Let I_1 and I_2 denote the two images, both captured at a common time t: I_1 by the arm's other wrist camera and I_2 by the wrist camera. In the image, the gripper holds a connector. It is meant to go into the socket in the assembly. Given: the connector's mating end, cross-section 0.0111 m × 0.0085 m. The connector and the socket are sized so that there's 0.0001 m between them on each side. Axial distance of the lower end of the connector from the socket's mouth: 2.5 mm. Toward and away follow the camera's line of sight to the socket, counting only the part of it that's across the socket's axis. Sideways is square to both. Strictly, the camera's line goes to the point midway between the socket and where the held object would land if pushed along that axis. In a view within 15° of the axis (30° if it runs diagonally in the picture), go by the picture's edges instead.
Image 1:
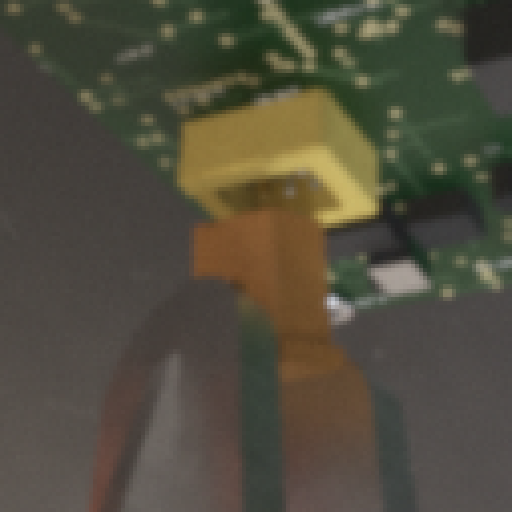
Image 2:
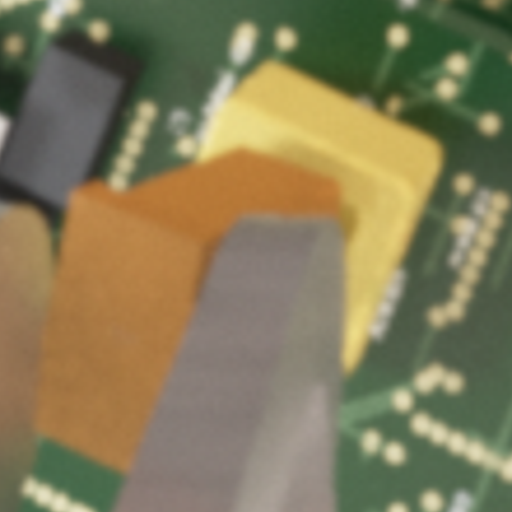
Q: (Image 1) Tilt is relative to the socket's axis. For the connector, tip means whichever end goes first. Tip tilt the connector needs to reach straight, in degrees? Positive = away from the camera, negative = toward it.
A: +14°

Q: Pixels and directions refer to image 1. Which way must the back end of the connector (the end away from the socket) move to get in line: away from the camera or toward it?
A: Toward it

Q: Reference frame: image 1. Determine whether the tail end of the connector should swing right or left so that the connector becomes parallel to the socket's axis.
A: Left

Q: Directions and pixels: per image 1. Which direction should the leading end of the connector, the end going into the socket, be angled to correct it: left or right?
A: right

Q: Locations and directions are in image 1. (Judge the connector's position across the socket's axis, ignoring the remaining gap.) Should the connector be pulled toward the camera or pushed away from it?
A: pulled

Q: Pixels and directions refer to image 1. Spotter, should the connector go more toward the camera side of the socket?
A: Yes

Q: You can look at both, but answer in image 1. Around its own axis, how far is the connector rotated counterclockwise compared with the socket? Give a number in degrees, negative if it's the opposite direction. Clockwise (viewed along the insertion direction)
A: 13

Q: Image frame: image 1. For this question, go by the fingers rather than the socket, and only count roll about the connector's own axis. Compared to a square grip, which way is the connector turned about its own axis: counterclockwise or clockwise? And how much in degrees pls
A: Clockwise, 9°
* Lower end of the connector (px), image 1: (257, 223)
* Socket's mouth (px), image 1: (278, 199)
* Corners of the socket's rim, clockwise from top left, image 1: (209, 189), (309, 167), (346, 208), (249, 228)
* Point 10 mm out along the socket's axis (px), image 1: (274, 290)
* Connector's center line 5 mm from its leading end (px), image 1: (259, 273)
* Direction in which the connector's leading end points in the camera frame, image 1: [-0.05, -0.89, 0.45]
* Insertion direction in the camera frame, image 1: [0.06, -0.76, 0.65]
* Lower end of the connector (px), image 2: (273, 249)
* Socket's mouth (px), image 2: (270, 260)
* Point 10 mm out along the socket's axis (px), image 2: (204, 341)
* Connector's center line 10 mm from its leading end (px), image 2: (170, 304)
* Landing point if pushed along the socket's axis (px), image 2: (288, 231)
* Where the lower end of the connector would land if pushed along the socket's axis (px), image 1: (258, 201)
